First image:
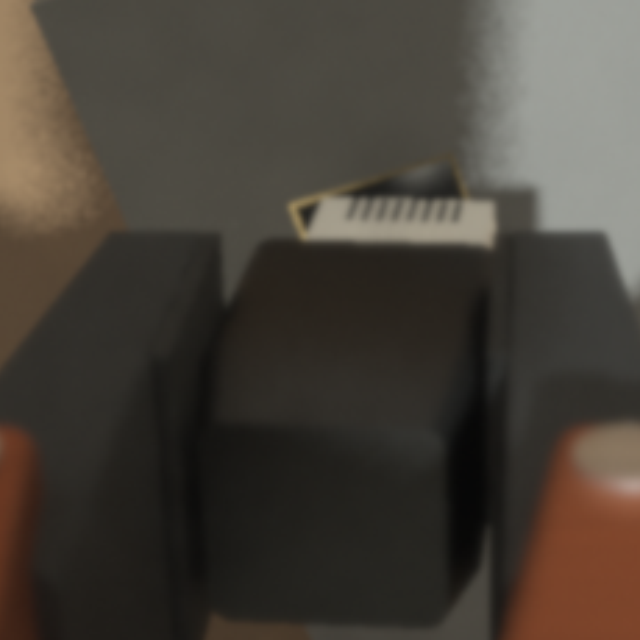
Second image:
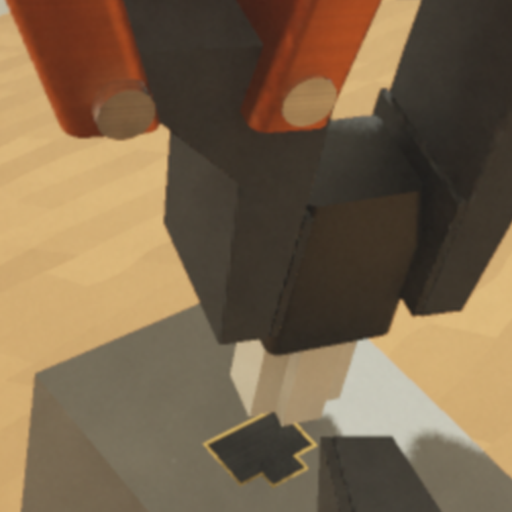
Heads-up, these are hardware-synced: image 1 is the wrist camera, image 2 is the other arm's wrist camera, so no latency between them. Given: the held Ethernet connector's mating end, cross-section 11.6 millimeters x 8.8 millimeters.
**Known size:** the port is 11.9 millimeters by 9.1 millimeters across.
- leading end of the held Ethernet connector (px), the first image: (410, 242)
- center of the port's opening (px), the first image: (387, 224)
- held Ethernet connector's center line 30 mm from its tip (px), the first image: (341, 471)
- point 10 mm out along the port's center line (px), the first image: (378, 280)
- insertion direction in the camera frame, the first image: [-0.01, -0.35, 0.94]
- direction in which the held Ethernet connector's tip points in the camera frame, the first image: [0.06, -0.37, 0.93]
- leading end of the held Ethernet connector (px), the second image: (284, 387)
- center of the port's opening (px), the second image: (260, 444)
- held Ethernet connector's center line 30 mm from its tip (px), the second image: (333, 200)
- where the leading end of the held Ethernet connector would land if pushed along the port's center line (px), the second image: (270, 430)
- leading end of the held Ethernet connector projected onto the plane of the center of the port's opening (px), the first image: (416, 199)
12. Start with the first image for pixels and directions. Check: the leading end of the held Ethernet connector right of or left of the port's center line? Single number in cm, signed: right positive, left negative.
+0.17
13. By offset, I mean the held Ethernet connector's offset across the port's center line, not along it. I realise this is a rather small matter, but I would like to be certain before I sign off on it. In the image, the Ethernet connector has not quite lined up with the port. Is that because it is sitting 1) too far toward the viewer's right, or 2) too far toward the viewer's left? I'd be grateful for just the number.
1
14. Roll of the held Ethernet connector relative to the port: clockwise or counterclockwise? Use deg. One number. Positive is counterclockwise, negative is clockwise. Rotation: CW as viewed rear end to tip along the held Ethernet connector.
-19
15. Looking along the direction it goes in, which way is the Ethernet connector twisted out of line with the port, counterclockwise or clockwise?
It's twisted 19° clockwise out of line.
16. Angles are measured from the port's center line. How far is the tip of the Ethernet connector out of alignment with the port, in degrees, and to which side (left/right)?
4 degrees, right
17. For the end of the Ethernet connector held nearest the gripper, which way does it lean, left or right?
left
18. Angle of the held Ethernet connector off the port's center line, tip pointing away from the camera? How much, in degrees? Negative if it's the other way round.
-2
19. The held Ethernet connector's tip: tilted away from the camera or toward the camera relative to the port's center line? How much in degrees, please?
toward, 2 degrees
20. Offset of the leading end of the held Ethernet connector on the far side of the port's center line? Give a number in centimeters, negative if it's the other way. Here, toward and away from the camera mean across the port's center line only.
-0.23
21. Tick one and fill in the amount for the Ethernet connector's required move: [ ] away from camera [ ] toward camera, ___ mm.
Away from camera, 2.3 mm
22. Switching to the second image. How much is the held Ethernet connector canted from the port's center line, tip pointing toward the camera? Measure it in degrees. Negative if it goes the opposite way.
-3
